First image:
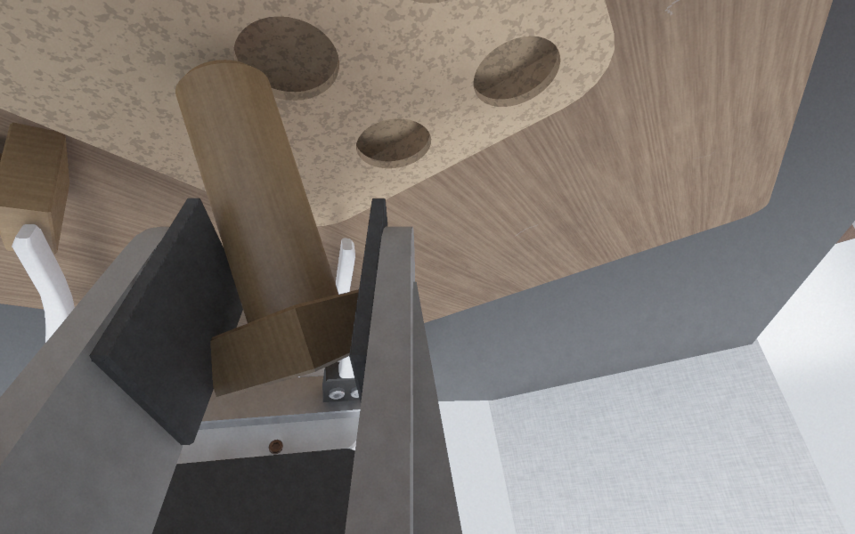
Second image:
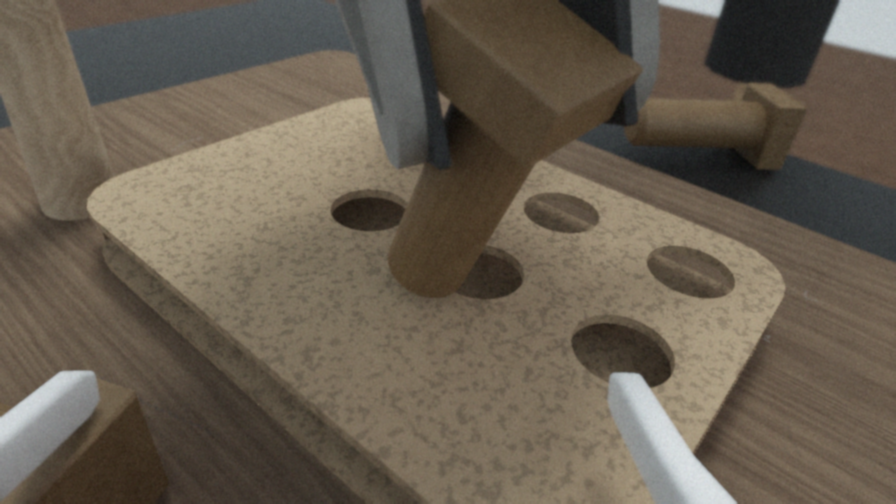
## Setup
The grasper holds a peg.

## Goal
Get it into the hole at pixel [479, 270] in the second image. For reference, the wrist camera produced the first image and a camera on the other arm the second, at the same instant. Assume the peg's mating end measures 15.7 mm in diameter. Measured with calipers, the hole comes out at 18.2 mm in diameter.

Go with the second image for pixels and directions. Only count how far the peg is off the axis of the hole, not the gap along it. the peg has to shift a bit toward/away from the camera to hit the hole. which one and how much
away, 4.4 mm

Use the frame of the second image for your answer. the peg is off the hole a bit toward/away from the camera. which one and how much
toward, 4.4 mm

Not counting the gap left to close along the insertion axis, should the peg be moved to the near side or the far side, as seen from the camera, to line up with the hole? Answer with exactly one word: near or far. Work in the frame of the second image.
far

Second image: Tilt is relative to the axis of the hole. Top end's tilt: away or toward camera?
toward

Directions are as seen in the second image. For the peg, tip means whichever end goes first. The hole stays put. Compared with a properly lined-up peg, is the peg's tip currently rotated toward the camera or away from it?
The tip is rotated 14° away from the camera.

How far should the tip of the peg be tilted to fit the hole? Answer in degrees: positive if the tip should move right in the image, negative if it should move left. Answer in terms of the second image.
+16°

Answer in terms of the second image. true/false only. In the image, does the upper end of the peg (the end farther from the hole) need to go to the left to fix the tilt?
true

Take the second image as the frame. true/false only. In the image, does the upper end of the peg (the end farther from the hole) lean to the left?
false

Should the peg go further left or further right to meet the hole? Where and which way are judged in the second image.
right

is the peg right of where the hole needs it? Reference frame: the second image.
no
